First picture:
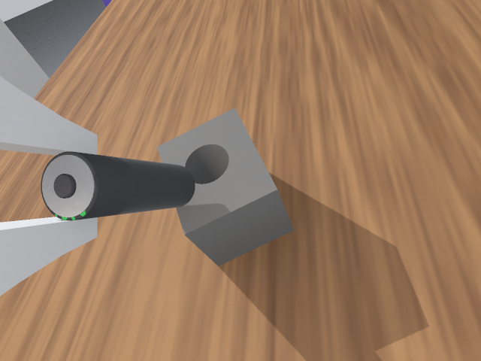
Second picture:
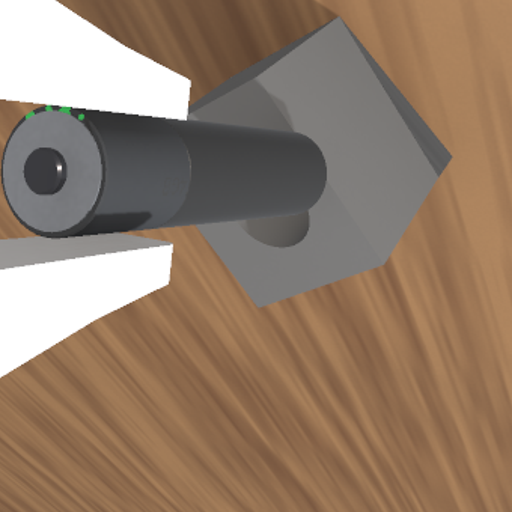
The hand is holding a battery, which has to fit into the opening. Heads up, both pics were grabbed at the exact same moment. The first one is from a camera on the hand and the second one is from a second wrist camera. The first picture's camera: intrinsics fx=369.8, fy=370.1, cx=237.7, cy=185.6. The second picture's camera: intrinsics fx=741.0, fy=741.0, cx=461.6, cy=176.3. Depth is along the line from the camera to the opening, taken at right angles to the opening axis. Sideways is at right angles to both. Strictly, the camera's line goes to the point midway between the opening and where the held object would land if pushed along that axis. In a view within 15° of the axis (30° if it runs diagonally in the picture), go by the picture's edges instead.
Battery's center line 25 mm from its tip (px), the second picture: [198, 172]
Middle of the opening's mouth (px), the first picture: [206, 163]
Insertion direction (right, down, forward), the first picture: [0.28, 0.48, 0.83]
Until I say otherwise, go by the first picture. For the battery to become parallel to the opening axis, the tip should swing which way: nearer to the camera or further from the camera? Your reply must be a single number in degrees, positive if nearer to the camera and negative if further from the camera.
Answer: 23
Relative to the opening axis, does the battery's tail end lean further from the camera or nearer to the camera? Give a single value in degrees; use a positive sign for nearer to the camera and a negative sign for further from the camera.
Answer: 23
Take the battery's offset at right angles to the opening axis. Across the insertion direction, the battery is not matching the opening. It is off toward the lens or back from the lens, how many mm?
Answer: Toward the lens, 3 mm.
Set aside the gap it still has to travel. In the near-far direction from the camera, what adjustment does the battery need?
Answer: Move it farther from the camera.
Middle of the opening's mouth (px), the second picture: [268, 210]
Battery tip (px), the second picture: [290, 173]
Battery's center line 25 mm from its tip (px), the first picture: [134, 186]
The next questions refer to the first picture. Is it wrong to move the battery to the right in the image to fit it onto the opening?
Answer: No
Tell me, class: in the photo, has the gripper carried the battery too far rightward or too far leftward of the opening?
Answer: It has carried it too far leftward.
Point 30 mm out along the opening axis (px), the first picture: [169, 106]
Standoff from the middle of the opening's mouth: 3 mm
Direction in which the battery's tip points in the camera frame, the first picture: [0.28, 0.00, 0.96]
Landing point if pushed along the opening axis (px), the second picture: [299, 164]
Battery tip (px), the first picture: [175, 186]
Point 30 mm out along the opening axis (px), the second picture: [170, 314]
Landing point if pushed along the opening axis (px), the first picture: [180, 190]
